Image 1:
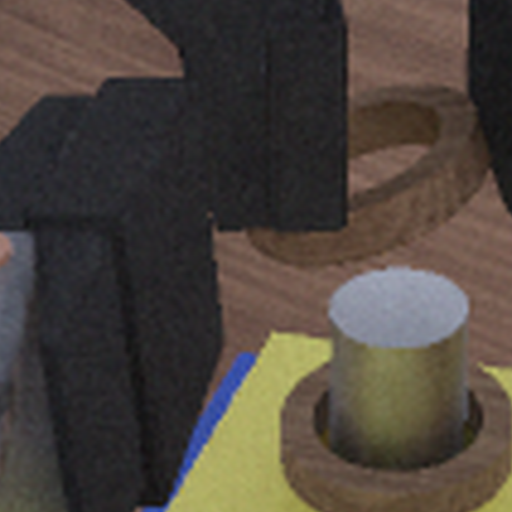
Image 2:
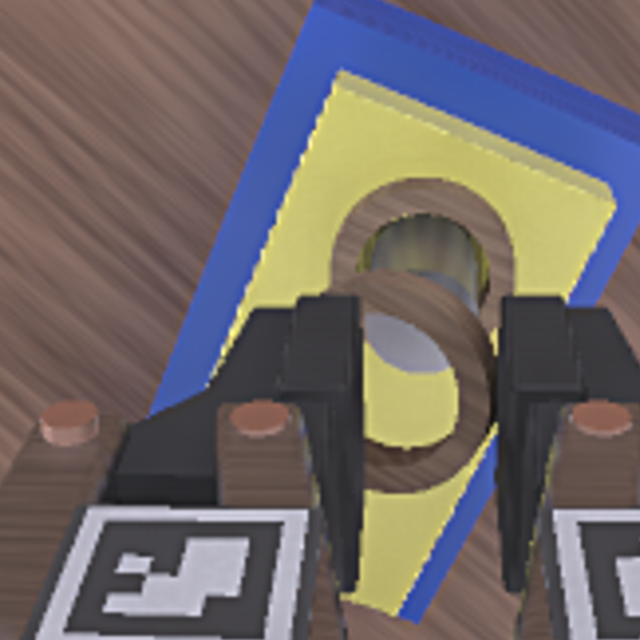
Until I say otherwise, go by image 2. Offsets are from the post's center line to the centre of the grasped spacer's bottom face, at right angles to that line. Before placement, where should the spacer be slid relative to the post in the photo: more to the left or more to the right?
It should be slid more to the right.

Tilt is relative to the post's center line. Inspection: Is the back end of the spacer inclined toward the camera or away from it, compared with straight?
The back end is inclined 4° toward the camera.

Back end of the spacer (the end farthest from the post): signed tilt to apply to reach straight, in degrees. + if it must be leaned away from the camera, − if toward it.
4°

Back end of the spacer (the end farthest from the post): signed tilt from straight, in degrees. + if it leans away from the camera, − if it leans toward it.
-4°

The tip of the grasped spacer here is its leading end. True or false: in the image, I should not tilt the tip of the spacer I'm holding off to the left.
False

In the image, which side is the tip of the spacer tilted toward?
Right
